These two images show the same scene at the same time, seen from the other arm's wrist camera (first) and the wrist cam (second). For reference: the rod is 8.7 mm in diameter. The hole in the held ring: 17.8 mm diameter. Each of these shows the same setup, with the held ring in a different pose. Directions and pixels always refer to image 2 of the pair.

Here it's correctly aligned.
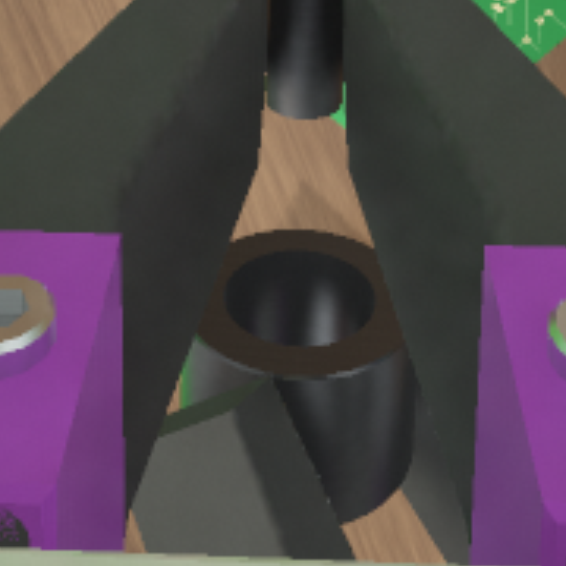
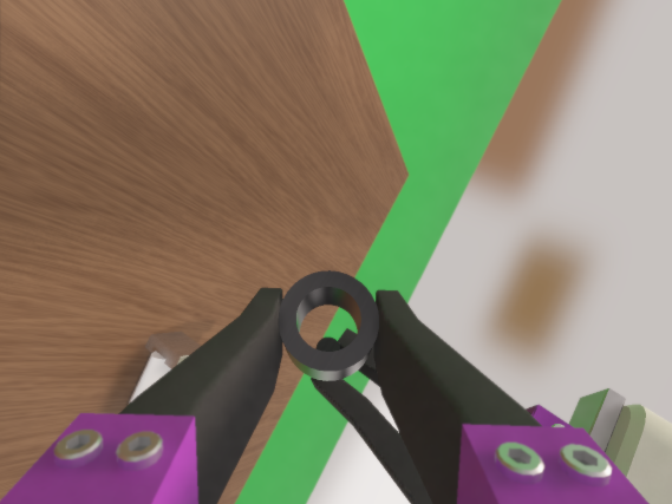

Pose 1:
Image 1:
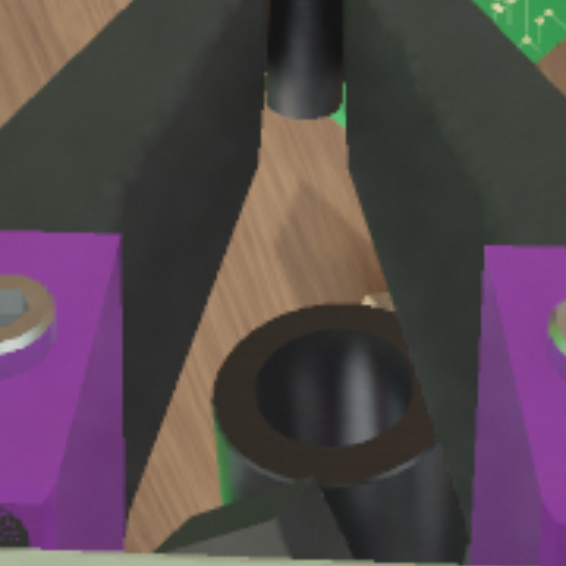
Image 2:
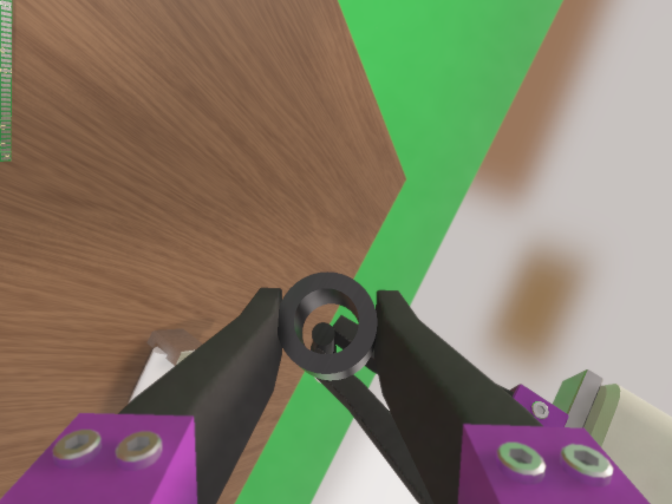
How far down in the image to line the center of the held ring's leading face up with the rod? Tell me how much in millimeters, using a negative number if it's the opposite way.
-7
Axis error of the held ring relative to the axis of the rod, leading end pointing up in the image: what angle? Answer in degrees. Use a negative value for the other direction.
+4
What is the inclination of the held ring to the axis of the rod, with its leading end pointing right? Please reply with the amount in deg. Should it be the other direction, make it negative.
+5
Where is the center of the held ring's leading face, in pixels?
(331, 332)

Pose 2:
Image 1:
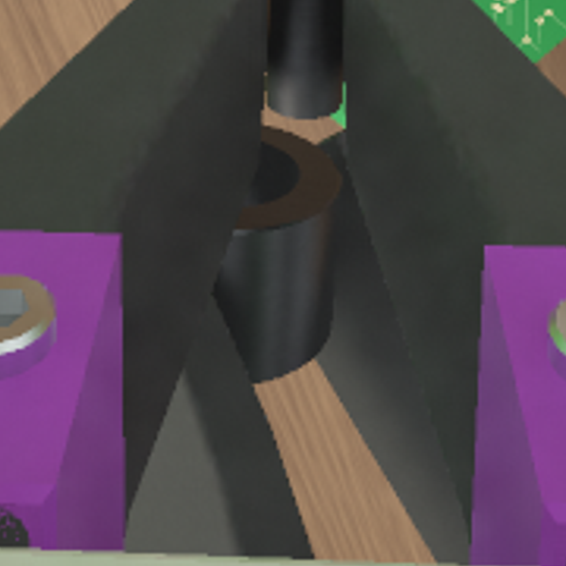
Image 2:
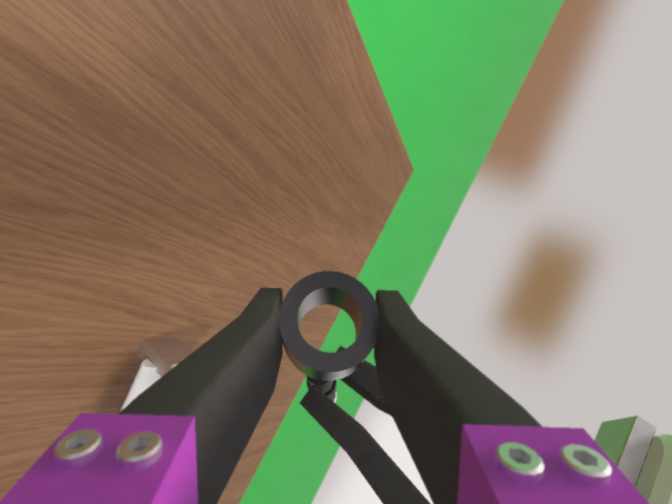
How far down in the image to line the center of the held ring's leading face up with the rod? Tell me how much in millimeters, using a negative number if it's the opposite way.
+9
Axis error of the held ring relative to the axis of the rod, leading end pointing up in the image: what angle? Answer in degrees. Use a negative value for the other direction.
0
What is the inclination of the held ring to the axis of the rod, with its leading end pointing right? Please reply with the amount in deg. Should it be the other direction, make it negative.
-4
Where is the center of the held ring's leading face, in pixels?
(326, 333)

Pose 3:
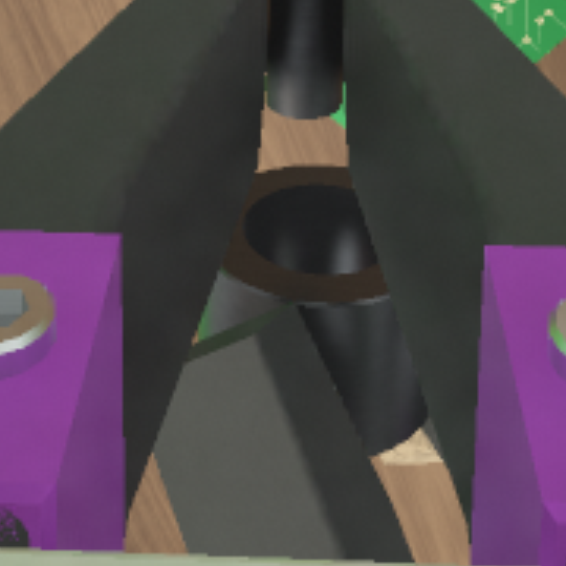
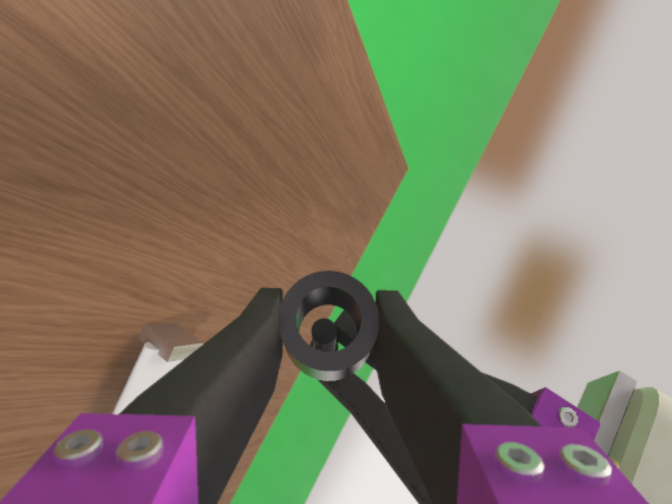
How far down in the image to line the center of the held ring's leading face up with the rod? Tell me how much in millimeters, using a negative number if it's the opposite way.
-4
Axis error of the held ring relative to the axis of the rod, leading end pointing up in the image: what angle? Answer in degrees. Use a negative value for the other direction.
0
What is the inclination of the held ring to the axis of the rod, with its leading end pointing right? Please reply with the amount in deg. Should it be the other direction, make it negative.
0
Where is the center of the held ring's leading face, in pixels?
(328, 333)
